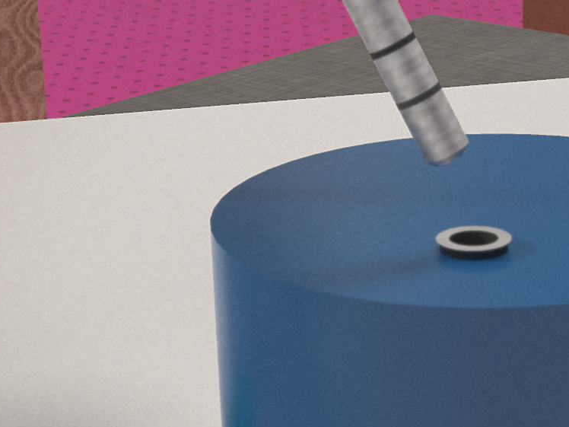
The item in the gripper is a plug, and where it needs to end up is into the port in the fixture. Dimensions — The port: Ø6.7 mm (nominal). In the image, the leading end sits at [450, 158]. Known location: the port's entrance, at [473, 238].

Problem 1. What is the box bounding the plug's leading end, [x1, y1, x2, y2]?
[435, 150, 465, 166]
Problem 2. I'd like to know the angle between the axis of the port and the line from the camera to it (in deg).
71
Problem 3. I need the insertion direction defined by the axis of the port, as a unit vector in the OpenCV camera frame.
[0.05, 0.94, 0.35]
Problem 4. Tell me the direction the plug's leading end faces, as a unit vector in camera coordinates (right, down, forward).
[0.47, 0.86, 0.19]
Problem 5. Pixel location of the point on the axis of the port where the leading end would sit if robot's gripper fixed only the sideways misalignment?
[473, 160]
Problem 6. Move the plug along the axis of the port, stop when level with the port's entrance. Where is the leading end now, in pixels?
[451, 236]
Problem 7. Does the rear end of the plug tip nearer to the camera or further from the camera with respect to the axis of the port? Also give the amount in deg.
5° further
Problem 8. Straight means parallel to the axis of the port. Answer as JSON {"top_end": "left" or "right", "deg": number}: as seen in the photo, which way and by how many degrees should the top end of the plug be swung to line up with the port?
{"top_end": "right", "deg": 26}
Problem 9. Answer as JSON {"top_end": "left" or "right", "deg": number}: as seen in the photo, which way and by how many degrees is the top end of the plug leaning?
{"top_end": "left", "deg": 26}
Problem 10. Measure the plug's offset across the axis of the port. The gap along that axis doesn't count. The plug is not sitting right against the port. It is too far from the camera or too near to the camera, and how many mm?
Too far from the camera, by 1.1 mm.
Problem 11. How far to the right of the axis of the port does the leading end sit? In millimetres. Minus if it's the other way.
-3.0
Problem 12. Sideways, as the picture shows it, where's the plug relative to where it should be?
Too far left
